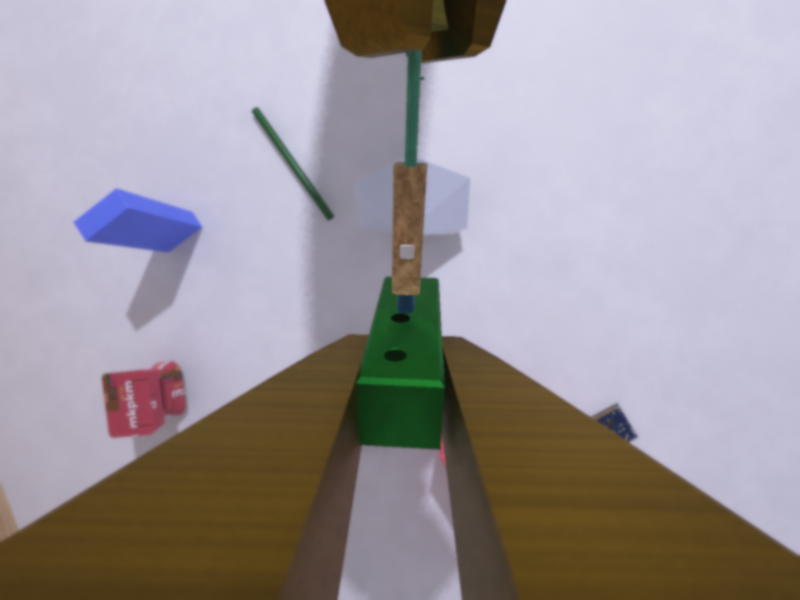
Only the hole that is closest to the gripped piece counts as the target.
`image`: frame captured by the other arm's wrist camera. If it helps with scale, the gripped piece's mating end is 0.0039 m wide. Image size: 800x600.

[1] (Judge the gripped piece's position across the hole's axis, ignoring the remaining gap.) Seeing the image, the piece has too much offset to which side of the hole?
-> The right
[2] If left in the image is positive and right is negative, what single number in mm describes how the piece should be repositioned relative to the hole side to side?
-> +1 mm
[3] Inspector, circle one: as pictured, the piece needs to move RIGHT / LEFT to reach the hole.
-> Left
